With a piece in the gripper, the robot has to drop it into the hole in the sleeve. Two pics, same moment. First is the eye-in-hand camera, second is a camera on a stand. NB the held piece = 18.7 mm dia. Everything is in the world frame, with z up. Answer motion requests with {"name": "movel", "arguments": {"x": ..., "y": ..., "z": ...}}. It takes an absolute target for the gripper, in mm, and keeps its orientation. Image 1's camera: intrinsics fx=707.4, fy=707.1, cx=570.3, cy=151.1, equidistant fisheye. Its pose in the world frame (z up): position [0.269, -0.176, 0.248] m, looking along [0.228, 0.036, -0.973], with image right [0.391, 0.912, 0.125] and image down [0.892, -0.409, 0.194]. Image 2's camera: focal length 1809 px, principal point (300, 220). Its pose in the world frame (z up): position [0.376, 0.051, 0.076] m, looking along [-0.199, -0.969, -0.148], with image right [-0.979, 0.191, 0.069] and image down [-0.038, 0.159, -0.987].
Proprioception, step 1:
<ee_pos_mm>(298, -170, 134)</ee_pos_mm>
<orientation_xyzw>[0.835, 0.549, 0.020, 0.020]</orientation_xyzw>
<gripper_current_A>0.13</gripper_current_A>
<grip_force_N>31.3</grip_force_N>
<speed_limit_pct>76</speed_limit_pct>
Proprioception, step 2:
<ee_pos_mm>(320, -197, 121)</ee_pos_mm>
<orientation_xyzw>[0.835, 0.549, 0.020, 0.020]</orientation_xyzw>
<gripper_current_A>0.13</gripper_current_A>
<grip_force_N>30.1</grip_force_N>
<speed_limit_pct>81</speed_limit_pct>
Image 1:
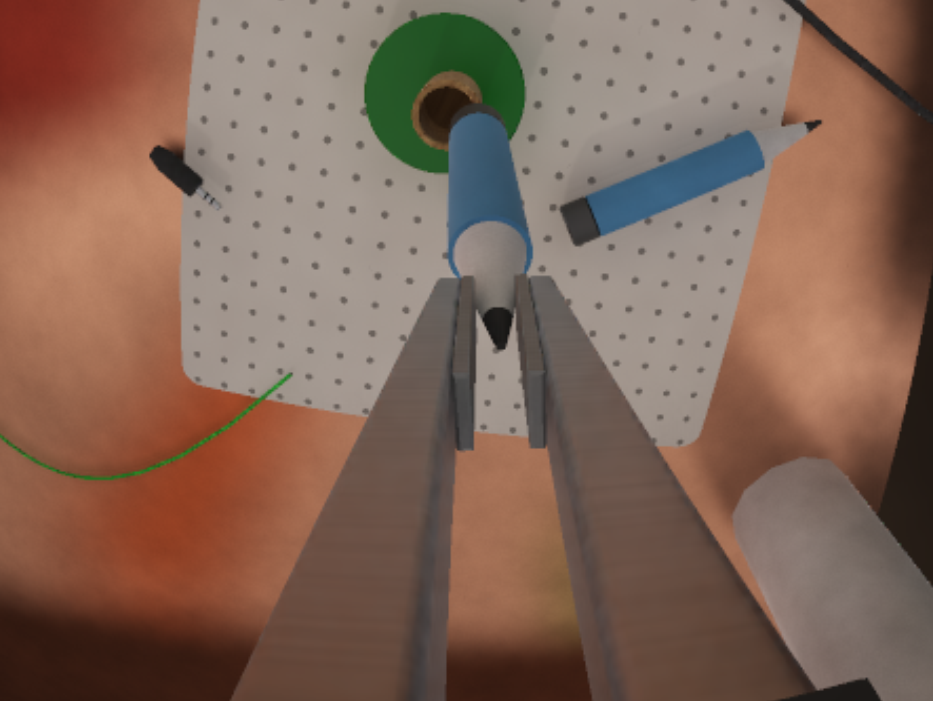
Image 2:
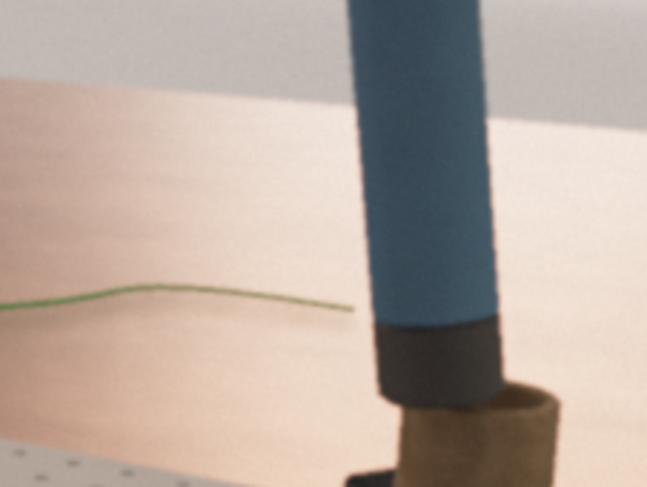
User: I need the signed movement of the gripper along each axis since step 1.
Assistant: (22, -27, -13)
